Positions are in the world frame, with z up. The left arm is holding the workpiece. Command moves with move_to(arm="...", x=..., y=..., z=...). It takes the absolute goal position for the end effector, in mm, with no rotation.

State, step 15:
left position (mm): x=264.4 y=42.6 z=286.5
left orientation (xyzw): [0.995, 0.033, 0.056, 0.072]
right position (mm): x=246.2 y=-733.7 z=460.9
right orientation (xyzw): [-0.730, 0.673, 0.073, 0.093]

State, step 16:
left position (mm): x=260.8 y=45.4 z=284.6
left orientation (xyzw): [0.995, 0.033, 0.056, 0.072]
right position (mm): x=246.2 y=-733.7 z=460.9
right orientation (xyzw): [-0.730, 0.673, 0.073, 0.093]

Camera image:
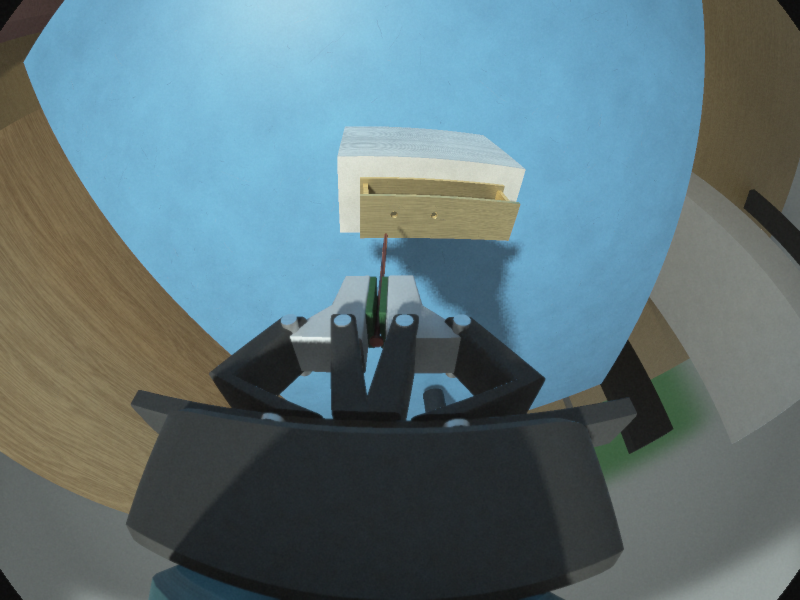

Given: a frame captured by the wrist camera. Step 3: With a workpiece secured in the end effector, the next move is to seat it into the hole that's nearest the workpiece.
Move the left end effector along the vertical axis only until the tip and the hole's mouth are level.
move_to(arm="left", x=260.8, y=45.4, z=259.1)

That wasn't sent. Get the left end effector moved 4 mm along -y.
move_to(arm="left", x=260.8, y=41.4, z=284.6)

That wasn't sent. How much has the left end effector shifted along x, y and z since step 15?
x=-3.6 y=2.8 z=-1.9
